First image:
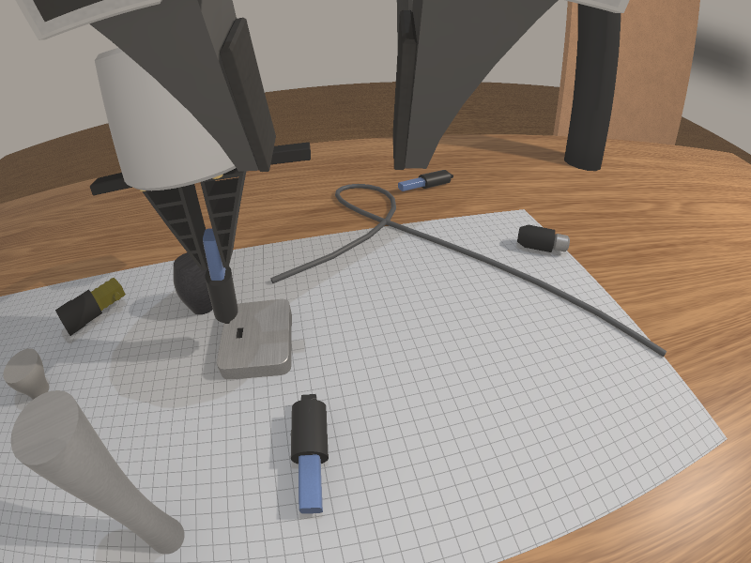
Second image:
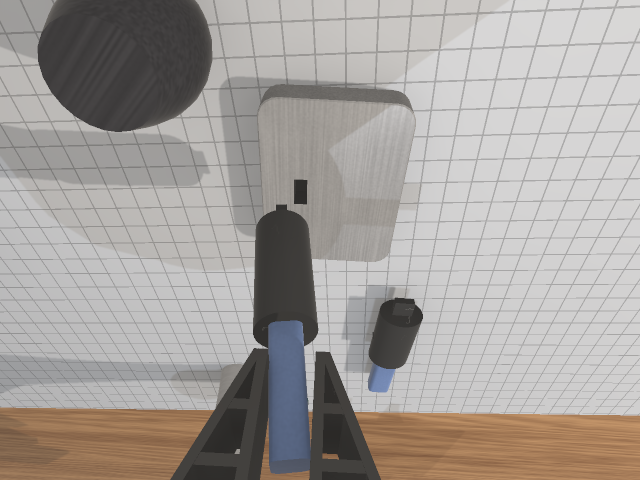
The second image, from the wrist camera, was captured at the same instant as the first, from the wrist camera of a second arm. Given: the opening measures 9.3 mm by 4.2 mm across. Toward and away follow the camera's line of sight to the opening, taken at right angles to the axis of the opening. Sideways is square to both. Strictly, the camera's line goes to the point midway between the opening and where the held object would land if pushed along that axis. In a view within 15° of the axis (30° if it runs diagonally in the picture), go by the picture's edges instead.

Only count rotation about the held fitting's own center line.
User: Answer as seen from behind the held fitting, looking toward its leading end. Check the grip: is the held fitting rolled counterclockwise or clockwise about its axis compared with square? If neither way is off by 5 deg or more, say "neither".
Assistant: neither
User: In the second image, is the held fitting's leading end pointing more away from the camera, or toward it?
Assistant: away
